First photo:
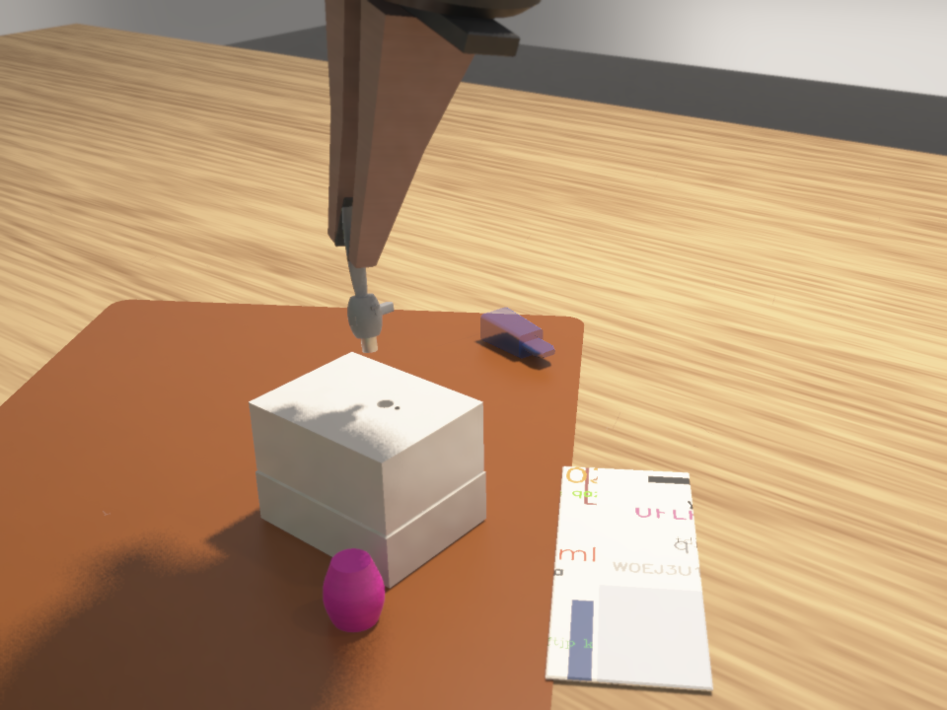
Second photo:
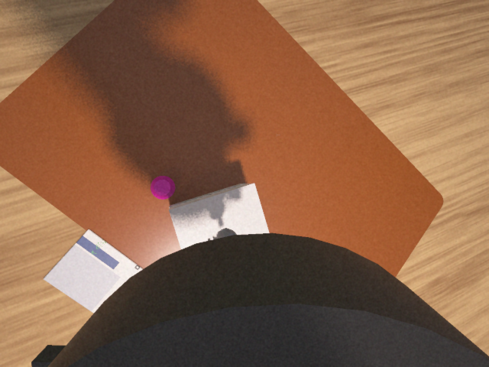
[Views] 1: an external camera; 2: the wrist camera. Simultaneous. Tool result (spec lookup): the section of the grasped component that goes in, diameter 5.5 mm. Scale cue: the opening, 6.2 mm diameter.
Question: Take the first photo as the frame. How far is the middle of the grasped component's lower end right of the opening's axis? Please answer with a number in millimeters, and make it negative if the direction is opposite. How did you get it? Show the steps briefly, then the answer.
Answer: Leading end at (370, 350), opening at (385, 403)
Gap along the axis ≈ 23.6 mm
Pushed straight in, it lands at (374, 409)
Its miss has a component of 11.3 px left
Scale that way ≈ 2.76 px/mm
Offset = 11.3 / 2.76 = 4.1 mm
So: -4.1

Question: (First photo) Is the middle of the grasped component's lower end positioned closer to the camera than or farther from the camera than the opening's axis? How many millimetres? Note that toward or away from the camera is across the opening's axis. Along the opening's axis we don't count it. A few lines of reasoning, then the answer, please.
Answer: The first photo: leading end at (370, 350), opening at (385, 403)
The second photo: leading end at (219, 234), opening at (216, 236)
Let g be the gap along the axis, d the offset away from the first photo's camera, and s the offset to the right in the first photo
s ≈ -4.1 mm
In the first photo it looks 18.9 mm out along the axis: 0.88 g + 0.48 d = 18.9
In the second photo it looks 0.3 mm out along the axis: 0.22 g + 0.89 d + 0.39 s = 0.3
Solving: g = 23.5 mm, d = -3.7 mm
So: 3.7 mm closer

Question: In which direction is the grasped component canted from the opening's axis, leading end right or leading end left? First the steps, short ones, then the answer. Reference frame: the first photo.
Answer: Leading end at (370, 350)
50 mm back along its center line: (348, 210)
If it were straight, that would be at (361, 215)
The difference has a component of 13.3 px left
At about 2.99 px/mm, that's 13.3 / 2.99 = 4.4 mm
Its rear end leans asin(4.4 / 50) = 5° that way, so its leading end points right
So: Right

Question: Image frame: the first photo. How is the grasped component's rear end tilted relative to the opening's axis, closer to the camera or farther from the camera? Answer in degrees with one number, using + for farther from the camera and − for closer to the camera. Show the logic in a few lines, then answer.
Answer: If it were straight, the grasped component would be seen about 64° from end-on
It's seen about 76° from end-on
Its rear end leans 76 - 64 = 12° farther from the camera, so its leading end points closer to the camera
So: 12
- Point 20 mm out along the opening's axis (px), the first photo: (382, 354)
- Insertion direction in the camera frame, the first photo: [0.02, 0.90, 0.44]
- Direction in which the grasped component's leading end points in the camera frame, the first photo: [0.13, 0.96, 0.25]
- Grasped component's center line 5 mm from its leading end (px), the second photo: (222, 236)
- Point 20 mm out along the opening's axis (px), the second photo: (221, 241)
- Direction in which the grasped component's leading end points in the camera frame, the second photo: [-0.45, 0.00, 0.89]
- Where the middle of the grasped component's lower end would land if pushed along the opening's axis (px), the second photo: (214, 229)

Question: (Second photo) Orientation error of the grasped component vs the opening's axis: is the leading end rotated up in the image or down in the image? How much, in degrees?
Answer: 1° up
